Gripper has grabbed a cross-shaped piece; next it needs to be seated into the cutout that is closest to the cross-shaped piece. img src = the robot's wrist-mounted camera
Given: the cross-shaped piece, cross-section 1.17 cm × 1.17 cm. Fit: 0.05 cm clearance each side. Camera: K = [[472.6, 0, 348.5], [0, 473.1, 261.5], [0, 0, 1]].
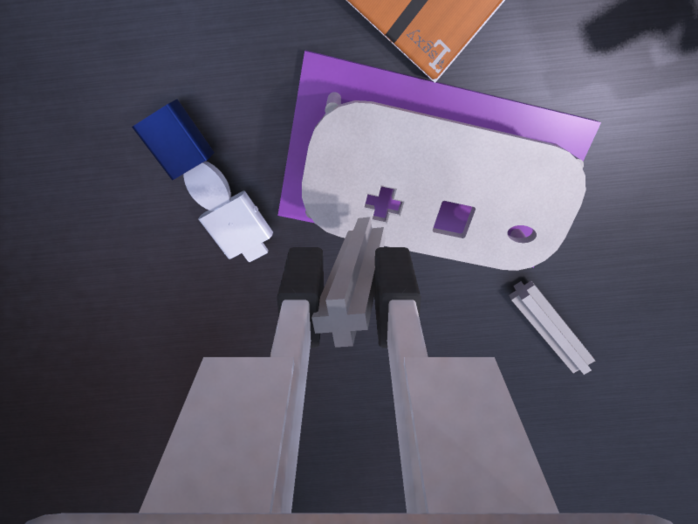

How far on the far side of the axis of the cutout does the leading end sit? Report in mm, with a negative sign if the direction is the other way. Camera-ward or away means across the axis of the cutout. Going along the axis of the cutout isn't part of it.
+2.9
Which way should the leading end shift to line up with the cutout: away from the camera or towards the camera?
towards
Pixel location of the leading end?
(366, 234)
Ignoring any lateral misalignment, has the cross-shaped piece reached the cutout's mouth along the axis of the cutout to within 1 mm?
no
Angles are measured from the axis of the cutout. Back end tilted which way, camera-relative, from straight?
Toward the camera.
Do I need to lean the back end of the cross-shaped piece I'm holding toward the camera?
No.
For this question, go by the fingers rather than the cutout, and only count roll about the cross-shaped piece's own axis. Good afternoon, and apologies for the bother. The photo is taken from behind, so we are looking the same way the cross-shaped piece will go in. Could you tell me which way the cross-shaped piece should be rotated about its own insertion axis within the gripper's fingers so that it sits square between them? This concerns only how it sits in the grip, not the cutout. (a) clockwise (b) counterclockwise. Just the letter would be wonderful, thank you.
a
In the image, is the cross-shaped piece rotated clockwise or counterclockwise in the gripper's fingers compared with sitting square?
counterclockwise
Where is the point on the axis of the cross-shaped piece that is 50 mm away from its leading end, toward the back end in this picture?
(343, 309)
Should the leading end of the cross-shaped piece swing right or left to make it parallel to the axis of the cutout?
left
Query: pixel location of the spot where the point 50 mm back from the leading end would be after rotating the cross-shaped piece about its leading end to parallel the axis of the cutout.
(373, 326)
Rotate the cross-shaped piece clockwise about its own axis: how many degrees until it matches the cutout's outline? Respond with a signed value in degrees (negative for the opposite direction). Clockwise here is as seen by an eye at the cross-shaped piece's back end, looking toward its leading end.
+22
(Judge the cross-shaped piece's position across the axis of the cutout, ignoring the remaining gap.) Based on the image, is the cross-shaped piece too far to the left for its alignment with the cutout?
Yes
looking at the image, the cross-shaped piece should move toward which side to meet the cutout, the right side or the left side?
the right side
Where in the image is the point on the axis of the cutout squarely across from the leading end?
(386, 223)
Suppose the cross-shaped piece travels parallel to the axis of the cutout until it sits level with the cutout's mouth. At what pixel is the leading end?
(365, 215)
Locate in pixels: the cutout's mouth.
(383, 205)
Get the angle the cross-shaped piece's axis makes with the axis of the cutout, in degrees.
9°
